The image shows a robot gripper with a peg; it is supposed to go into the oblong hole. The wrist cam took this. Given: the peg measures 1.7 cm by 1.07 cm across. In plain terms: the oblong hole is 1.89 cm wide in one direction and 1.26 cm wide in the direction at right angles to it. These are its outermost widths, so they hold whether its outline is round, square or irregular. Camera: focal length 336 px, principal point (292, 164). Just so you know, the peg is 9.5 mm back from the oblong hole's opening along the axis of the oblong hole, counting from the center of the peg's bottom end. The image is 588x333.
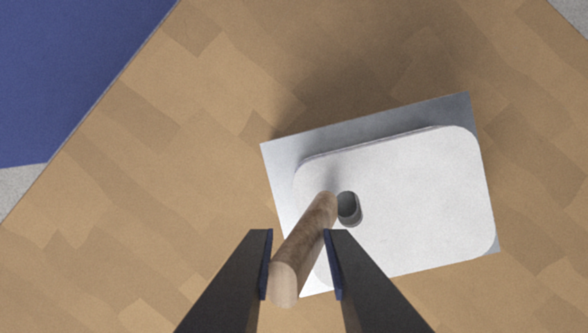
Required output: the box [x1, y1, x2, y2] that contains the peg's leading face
[315, 190, 337, 224]
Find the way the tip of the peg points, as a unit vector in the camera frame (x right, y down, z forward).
[0.33, -0.30, 0.89]
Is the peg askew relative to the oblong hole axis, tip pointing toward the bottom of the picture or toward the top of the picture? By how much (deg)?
Up, 12°
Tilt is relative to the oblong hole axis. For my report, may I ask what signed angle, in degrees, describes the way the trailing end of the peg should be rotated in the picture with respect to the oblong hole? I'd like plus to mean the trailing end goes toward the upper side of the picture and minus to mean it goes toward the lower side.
+12°
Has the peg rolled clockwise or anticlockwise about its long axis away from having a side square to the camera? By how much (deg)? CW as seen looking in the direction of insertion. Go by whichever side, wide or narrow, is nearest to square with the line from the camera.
Anticlockwise, 27°
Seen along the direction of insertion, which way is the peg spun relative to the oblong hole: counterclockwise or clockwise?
It's spun clockwise.
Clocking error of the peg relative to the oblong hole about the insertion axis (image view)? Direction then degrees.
CW 14 deg
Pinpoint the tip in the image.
(326, 207)
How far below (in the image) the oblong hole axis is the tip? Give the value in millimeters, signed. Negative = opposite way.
-3.1
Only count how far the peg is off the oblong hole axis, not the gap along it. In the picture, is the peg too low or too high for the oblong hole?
It's too high in the picture.
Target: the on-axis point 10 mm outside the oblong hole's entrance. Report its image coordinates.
(351, 214)
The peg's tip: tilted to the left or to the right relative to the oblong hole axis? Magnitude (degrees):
Right, 18°
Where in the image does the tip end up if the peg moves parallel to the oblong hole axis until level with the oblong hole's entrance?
(324, 203)
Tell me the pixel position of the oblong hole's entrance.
(348, 209)
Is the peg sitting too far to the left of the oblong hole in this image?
Yes
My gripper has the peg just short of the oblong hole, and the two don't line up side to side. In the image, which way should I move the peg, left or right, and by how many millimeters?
Right, 11.8 mm
